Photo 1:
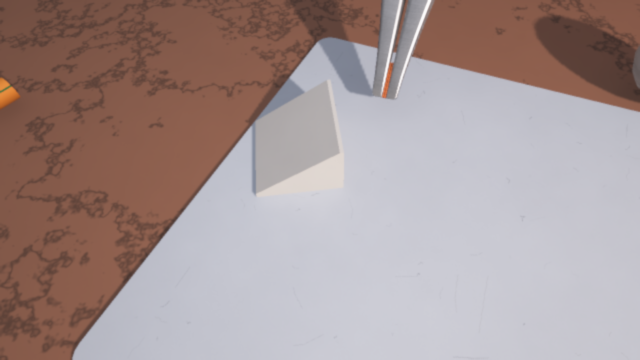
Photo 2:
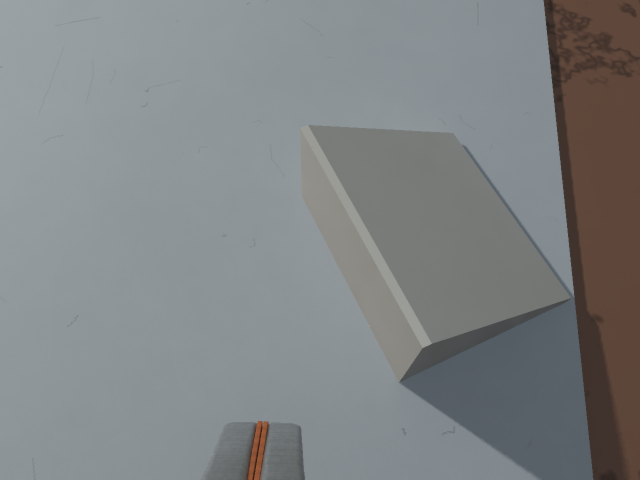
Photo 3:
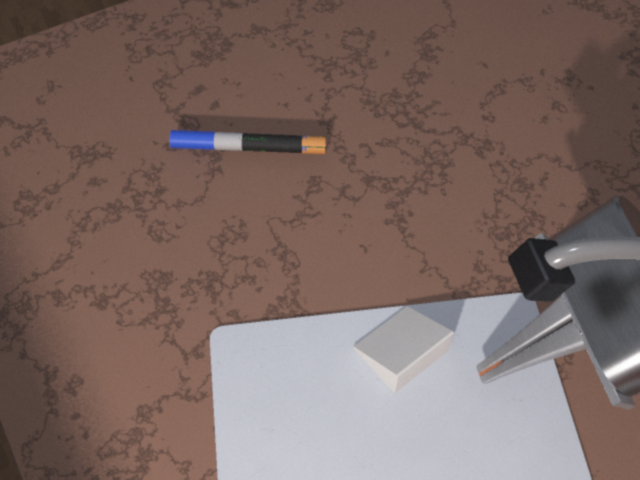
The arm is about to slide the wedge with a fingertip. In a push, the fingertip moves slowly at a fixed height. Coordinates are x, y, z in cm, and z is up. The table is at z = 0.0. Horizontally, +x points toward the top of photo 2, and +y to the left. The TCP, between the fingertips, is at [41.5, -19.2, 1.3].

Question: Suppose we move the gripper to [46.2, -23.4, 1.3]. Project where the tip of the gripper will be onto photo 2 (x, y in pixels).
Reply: [445, 228]

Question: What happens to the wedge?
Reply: It slides, and turns counterclockwise by about 40° (seen from above).
